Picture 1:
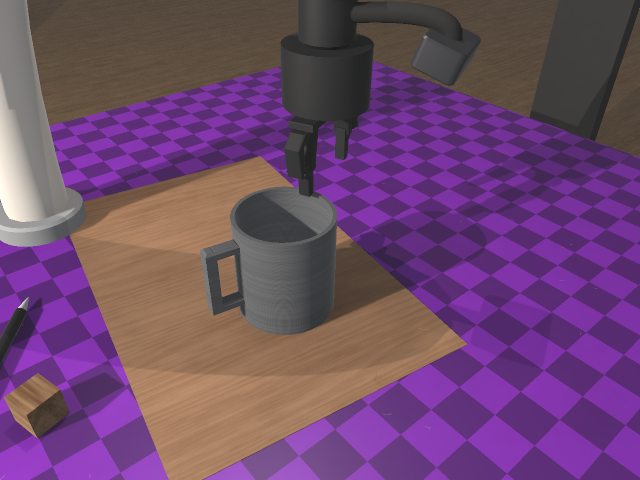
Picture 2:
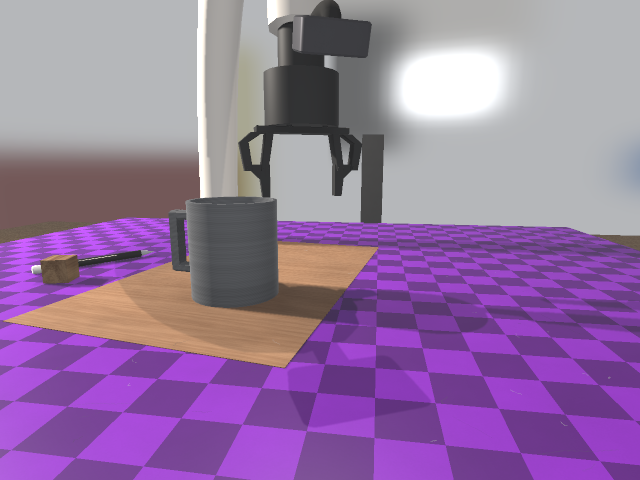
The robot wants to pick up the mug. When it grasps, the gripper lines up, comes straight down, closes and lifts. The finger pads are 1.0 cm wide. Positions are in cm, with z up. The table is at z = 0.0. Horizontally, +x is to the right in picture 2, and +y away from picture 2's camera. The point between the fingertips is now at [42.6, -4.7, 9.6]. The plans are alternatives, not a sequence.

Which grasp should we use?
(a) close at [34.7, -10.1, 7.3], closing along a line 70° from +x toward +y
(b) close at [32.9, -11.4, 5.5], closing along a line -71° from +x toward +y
(a)

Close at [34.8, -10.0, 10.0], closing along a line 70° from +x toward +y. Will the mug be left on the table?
Yes

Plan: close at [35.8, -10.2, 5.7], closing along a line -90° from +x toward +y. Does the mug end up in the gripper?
Yes.

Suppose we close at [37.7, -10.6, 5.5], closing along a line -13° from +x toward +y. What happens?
A finger hits the mug on the way in.

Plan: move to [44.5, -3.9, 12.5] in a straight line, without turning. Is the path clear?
Yes

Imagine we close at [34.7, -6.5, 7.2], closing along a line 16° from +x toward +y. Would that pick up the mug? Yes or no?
Yes

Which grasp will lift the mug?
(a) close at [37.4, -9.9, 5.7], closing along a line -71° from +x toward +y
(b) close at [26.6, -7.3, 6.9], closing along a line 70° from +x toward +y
(a)

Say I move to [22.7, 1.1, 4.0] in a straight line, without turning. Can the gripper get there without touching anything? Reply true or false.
false

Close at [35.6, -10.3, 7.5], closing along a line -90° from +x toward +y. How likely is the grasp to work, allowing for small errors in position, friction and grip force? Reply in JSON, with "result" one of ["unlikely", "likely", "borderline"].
{"result": "likely"}
